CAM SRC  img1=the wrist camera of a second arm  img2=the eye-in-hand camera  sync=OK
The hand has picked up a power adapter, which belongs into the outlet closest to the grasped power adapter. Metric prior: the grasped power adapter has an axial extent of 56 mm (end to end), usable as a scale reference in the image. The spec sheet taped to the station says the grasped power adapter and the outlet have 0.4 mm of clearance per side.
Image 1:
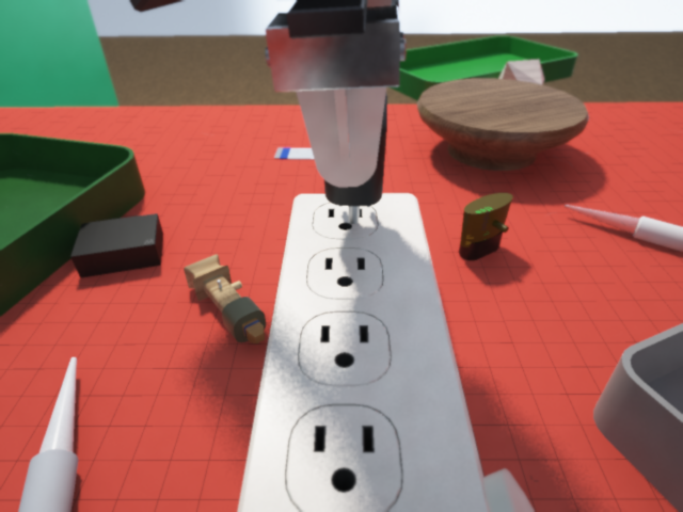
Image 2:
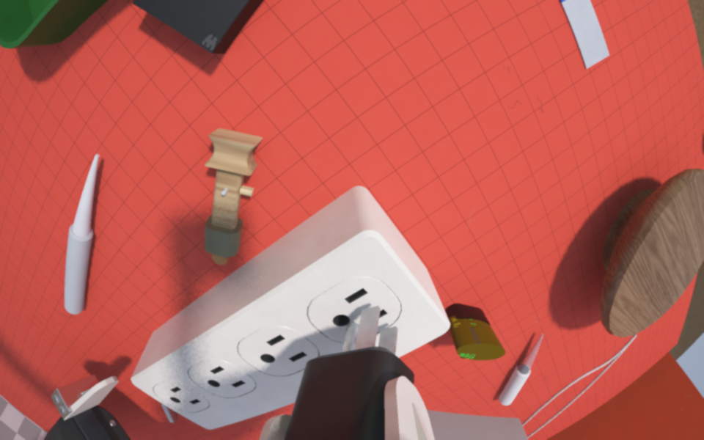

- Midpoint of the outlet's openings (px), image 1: (345, 219)
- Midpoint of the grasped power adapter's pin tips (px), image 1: (354, 211)
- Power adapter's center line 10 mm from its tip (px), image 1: (354, 195)
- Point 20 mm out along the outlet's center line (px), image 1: (344, 179)
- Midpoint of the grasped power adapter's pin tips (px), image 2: (367, 321)
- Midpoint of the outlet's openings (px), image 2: (354, 313)
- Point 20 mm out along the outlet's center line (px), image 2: (359, 357)
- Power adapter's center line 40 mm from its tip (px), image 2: (348, 430)
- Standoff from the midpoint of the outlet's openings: 0.0027 m
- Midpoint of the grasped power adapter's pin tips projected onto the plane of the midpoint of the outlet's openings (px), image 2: (367, 316)
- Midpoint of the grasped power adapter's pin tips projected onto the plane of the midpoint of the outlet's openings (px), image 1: (354, 216)

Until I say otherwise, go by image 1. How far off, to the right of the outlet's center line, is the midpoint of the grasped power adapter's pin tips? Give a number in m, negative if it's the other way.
0.0041

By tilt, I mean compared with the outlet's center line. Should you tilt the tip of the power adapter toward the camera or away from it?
toward

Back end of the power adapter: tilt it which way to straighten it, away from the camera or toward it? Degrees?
Away from the camera, 16°

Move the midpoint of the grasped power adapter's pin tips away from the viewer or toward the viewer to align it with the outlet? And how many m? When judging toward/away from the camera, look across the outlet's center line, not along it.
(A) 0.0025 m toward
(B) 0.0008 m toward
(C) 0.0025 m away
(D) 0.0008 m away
A

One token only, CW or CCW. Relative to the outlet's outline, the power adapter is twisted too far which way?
CW

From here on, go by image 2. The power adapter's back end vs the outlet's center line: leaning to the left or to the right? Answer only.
Left

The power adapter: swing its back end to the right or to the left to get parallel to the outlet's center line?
Right
